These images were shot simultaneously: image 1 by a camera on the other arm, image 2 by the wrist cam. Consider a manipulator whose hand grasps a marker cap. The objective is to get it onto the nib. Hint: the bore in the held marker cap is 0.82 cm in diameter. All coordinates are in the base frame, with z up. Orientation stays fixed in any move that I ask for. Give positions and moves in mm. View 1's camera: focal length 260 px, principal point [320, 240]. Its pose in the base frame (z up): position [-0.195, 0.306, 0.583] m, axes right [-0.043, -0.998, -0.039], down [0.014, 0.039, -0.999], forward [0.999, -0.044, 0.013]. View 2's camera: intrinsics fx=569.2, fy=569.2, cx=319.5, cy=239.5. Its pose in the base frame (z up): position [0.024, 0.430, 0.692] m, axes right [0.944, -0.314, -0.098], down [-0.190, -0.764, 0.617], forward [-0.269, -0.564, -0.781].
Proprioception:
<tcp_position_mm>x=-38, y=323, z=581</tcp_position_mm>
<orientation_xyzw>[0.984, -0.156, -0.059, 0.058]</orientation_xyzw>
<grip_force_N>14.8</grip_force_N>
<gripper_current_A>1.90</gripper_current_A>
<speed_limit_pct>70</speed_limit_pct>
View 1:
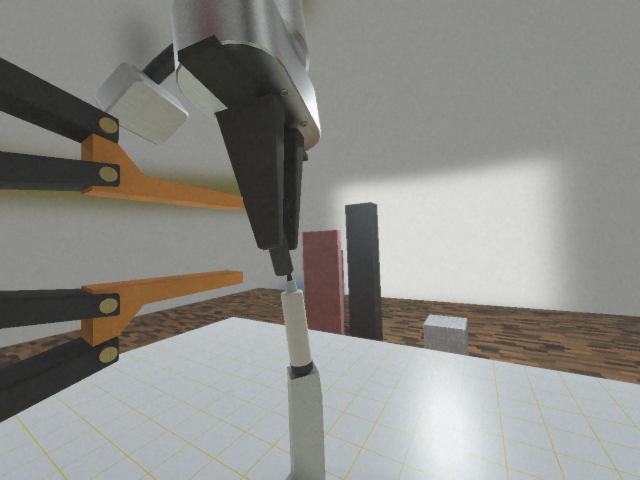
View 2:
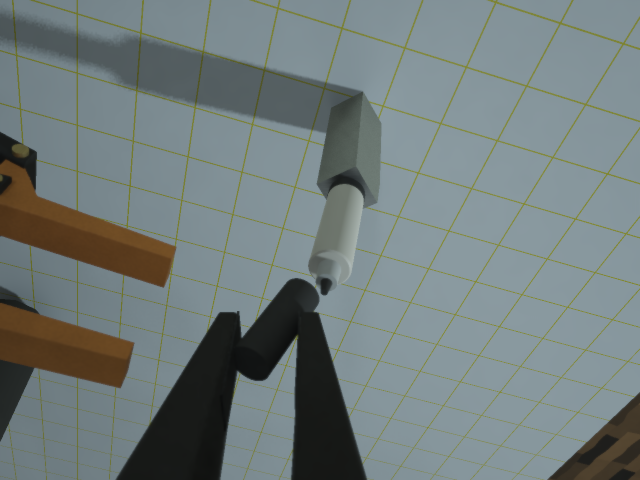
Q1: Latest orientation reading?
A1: [0.984, -0.156, -0.059, 0.058]
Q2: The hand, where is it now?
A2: x=-38, y=323, z=581
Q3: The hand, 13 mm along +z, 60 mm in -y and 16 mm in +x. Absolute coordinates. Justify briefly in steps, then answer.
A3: Now at x=-38, y=323, z=581
Move by x=16, y=-60, z=13
x: -38 + 16 = -22
y: 323 - 60 = 263
z: 581 + 13 = 594
Answer: x=-22, y=263, z=594
